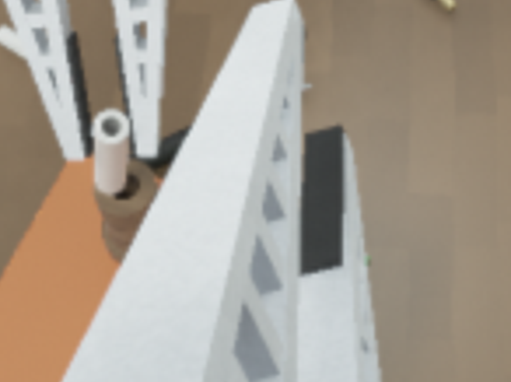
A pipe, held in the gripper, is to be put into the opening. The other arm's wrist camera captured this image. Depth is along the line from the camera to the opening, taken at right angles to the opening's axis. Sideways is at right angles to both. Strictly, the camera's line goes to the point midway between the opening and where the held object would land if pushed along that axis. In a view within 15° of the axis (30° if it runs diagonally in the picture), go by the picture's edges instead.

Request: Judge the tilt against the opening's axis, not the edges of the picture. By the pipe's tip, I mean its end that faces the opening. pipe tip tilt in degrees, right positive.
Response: -5

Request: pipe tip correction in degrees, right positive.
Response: 5

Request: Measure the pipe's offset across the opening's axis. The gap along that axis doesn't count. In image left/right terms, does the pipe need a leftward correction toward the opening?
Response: No

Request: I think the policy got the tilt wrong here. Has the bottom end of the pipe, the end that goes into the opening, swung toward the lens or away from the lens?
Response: away

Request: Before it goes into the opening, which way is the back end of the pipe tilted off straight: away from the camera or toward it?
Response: The back end is tilted 15° toward the camera.

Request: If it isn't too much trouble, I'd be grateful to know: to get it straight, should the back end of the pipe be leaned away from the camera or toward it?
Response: Away

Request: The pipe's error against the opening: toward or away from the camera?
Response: Toward
